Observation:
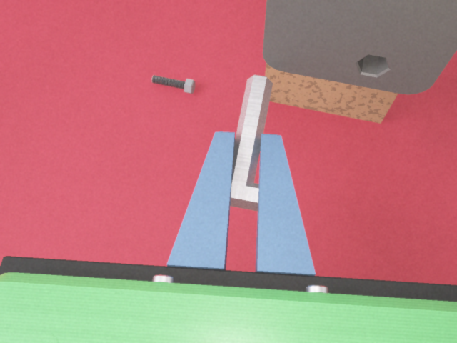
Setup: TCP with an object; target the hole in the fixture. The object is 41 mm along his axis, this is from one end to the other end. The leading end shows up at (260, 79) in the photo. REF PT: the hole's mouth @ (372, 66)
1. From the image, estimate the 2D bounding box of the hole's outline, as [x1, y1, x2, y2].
[357, 56, 387, 75]
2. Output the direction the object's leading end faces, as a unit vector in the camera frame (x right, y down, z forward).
[0.20, -0.96, 0.20]
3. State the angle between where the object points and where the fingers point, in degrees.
18 degrees
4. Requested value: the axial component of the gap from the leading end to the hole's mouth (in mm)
1.8 mm
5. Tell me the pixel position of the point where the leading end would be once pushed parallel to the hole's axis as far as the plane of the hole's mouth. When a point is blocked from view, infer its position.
(261, 75)
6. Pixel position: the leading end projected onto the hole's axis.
(372, 71)
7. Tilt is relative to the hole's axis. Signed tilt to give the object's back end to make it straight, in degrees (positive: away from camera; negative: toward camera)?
-13°
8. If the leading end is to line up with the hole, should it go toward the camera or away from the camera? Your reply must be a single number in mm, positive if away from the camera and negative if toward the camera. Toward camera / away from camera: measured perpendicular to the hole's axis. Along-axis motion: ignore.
-12.4
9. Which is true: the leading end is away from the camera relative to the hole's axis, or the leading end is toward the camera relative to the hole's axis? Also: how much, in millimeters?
Away, 12.4 mm
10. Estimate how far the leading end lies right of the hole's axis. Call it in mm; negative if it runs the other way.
-31.6
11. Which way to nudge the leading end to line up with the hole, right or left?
Right
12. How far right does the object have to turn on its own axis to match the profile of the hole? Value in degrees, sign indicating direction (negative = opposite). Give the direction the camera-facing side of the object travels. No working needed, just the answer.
0
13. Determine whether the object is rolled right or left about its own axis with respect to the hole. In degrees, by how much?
0 degrees
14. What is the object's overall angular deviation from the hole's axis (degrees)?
13 degrees
